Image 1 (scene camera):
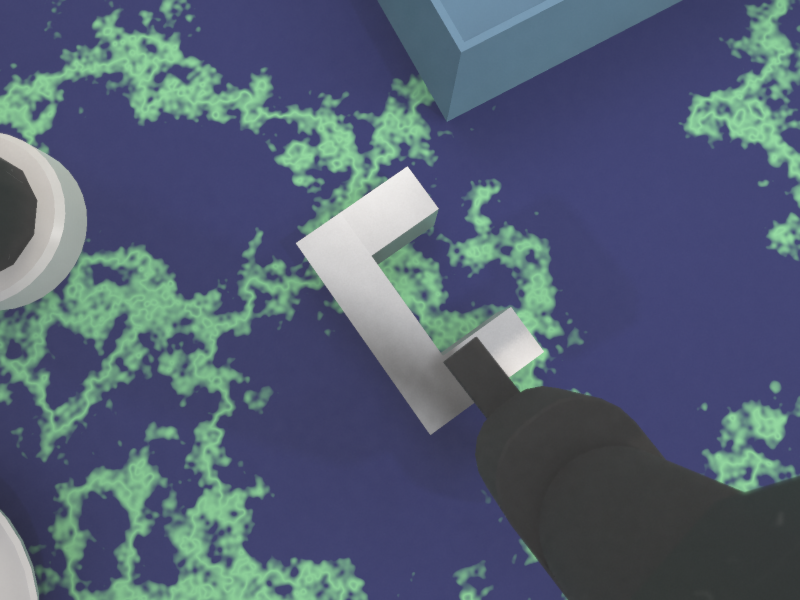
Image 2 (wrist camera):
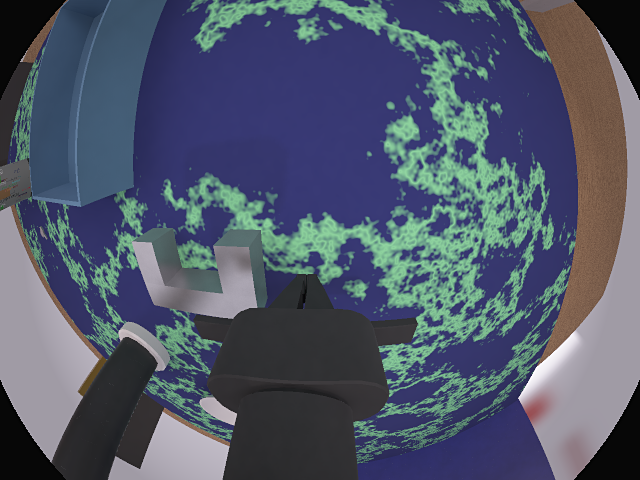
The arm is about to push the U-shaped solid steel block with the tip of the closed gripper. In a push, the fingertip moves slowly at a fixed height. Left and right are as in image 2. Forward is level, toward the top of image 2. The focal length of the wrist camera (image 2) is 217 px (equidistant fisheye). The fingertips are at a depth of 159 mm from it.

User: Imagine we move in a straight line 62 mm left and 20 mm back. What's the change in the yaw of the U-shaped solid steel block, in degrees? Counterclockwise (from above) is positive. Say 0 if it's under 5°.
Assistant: -9

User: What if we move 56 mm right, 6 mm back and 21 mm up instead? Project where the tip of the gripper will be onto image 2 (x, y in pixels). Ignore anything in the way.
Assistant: [386, 301]

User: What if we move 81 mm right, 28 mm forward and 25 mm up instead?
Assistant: [432, 260]
